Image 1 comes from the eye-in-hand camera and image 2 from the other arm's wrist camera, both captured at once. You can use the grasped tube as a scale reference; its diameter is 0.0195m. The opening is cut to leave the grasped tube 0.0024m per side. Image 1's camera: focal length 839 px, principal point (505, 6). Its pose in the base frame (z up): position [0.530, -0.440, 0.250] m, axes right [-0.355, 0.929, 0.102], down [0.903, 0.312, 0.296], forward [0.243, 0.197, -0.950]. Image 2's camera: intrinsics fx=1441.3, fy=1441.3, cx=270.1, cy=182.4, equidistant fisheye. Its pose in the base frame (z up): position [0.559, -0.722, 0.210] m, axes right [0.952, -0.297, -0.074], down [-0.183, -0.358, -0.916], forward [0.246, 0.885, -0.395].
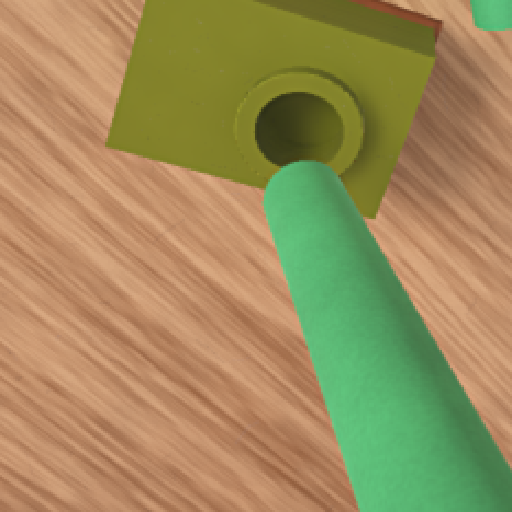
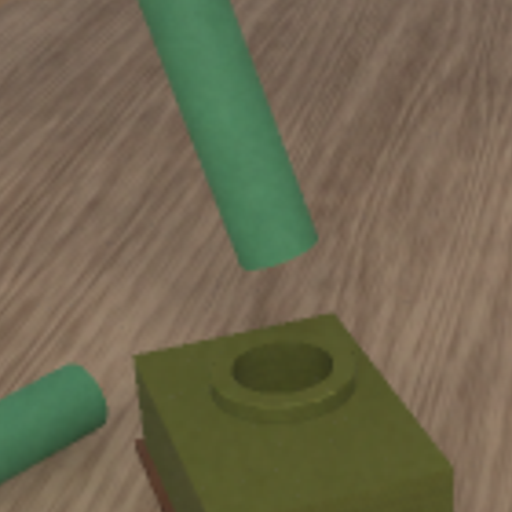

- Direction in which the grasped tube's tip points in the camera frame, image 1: [-0.38, -0.16, 0.91]
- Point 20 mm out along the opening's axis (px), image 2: (276, 292)
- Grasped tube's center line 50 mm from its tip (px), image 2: (203, 52)
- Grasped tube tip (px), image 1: (303, 198)
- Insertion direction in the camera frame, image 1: [-0.10, -0.30, 0.95]
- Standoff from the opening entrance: 27.5 mm
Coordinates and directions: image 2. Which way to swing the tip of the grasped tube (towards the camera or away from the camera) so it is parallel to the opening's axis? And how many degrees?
Away, 9°
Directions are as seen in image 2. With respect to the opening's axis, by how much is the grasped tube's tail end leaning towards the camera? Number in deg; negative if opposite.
-9
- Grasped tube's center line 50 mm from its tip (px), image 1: (345, 291)
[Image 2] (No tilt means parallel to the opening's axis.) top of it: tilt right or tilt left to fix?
right
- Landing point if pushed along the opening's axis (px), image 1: (316, 147)
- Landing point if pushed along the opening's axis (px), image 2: (287, 353)
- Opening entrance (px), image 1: (299, 132)
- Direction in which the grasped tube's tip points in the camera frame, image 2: [0.34, 0.91, 0.23]
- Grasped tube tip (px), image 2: (279, 251)
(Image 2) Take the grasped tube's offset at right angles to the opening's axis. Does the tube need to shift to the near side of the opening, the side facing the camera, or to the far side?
near
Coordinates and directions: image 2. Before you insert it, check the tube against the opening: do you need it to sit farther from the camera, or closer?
Closer
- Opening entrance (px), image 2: (282, 366)
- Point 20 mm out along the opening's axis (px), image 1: (289, 166)
